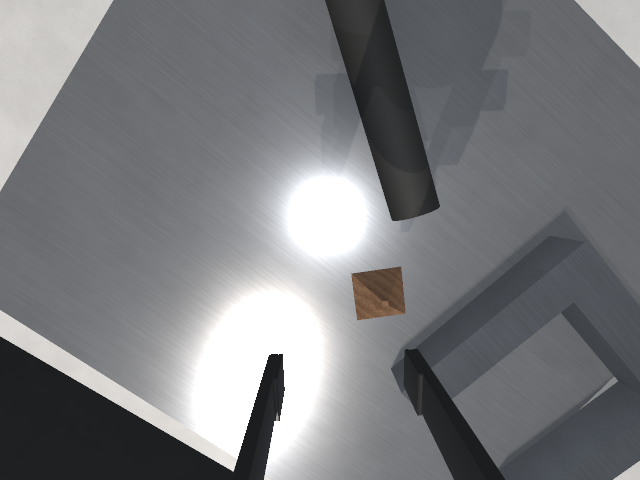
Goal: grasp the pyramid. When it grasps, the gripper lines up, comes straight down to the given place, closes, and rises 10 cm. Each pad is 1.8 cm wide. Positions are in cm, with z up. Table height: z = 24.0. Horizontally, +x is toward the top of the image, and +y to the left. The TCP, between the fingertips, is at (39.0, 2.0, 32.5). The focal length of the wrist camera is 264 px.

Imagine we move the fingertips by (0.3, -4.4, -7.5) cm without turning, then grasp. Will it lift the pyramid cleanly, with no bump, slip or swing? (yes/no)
no
